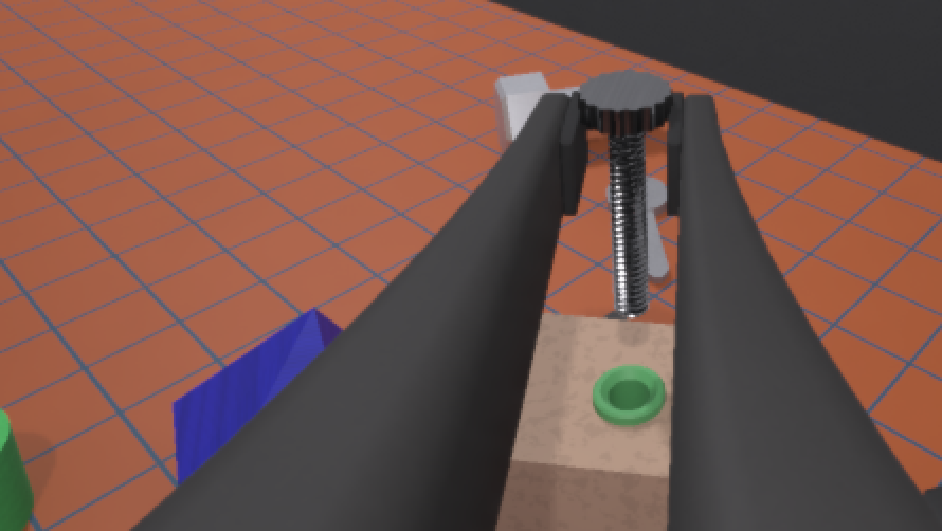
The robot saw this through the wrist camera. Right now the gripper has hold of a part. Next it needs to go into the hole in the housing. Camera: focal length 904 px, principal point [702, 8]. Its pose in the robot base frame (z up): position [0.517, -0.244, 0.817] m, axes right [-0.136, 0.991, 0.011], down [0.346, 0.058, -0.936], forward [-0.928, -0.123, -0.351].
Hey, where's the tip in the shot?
[631, 307]
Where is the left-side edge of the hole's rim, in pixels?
[608, 390]
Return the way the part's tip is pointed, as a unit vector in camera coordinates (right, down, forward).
[0.00, 0.94, 0.35]
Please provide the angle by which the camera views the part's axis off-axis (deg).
51
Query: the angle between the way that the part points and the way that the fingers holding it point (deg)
91
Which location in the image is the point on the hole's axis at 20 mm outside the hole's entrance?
[626, 287]
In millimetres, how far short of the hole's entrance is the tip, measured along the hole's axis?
10.3 mm
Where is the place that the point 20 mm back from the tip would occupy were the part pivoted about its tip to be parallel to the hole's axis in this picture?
[629, 205]
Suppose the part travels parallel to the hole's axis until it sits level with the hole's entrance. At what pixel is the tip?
[632, 356]
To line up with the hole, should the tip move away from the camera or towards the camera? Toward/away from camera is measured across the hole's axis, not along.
towards
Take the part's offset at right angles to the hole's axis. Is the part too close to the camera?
No.
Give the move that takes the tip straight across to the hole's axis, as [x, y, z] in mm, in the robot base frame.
[7.3, 1.0, 0.0]
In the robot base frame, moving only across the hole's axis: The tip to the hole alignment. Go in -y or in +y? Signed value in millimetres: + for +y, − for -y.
1.0
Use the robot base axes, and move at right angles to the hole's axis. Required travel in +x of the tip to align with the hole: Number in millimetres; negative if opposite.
7.3
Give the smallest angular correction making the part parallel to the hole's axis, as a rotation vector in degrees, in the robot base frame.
[0, 0, 0]
